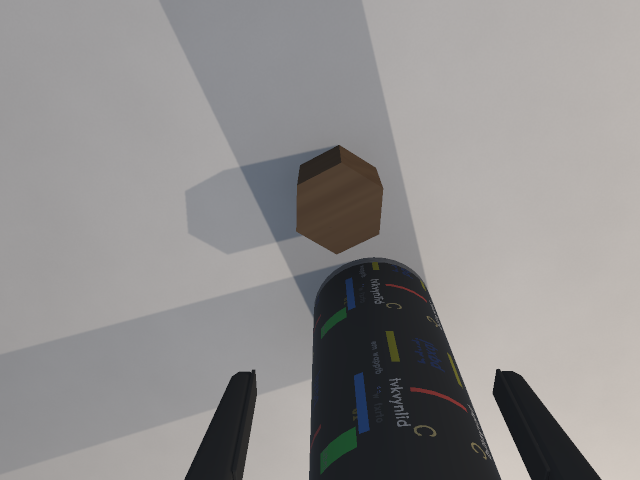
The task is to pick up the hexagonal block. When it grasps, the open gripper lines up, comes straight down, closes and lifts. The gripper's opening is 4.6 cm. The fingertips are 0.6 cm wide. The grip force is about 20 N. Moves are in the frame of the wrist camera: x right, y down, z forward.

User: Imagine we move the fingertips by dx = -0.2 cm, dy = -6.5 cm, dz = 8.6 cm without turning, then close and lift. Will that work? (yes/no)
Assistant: no

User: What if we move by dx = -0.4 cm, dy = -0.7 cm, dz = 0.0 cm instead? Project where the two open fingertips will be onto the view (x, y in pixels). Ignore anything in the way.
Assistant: (236, 344) and (474, 343)

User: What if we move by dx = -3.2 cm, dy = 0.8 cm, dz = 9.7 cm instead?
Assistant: (203, 332) and (323, 332)

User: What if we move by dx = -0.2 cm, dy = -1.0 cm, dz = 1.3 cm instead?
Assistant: (253, 317) and (463, 317)

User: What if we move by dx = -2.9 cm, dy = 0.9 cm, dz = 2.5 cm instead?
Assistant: (149, 391) and (338, 390)
